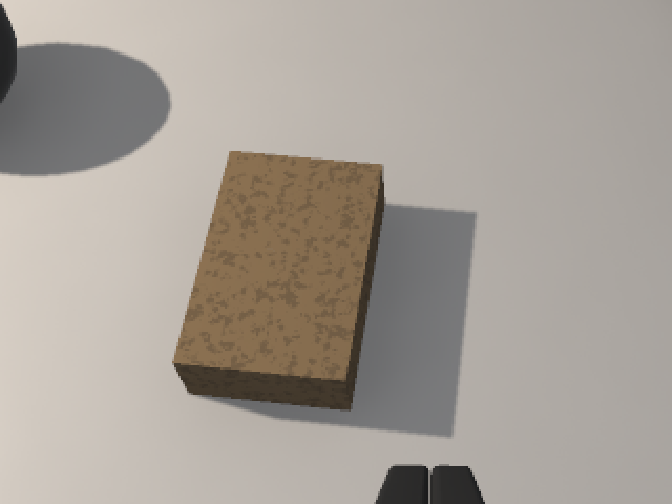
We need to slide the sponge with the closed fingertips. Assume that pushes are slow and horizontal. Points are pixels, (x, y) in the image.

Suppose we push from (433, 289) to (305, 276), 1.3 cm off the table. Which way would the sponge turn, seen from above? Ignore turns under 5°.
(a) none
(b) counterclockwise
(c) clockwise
a
